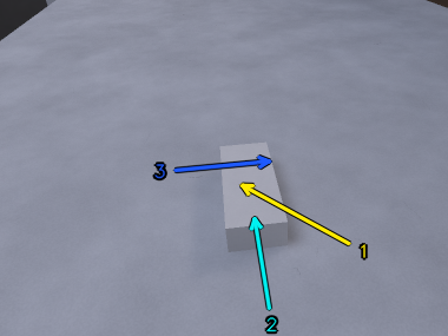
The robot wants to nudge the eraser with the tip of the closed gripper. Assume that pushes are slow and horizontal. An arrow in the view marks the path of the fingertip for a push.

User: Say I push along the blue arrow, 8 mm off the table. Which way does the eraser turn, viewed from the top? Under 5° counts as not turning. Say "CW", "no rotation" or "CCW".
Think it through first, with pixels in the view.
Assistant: The push goes from (175, 170) to (269, 161).
In the view, it goes mostly right.
The center of mass is at (249, 190).
The push's line passes above the center of mass.
Pushing right, above the center of mass, turns it clockwise.
Answer: CW
